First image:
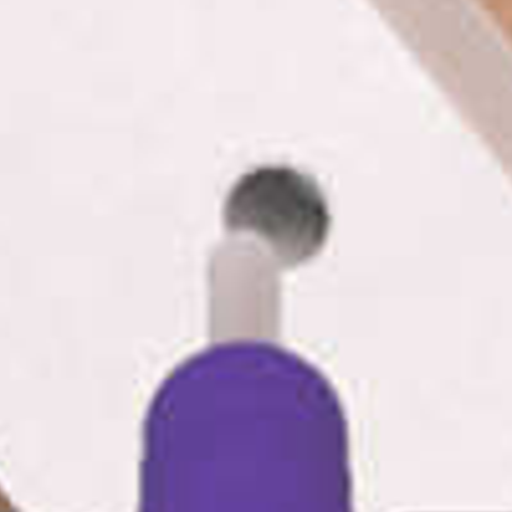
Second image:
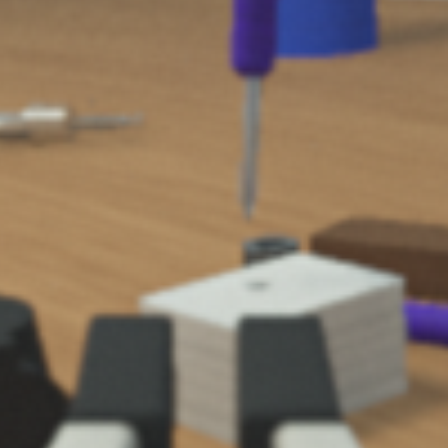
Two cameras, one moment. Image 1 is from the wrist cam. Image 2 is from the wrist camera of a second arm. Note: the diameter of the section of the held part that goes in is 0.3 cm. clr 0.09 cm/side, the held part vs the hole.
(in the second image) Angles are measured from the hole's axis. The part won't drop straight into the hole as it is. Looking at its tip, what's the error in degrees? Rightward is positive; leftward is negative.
-6°
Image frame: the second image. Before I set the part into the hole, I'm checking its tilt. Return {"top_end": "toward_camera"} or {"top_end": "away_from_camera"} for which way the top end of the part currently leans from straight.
{"top_end": "away_from_camera"}
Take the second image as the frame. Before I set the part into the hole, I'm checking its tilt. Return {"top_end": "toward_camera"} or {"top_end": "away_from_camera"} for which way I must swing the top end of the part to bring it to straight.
{"top_end": "toward_camera"}
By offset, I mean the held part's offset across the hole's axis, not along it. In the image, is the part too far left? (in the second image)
Yes
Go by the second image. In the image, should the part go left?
No
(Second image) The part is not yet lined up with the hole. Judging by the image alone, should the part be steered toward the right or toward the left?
Toward the right
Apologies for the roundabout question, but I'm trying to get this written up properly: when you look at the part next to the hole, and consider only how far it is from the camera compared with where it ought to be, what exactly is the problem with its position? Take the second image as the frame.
It's too far from the camera
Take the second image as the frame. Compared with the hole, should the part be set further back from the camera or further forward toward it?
Further forward
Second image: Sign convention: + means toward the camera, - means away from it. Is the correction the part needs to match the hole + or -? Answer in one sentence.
The correction is +.
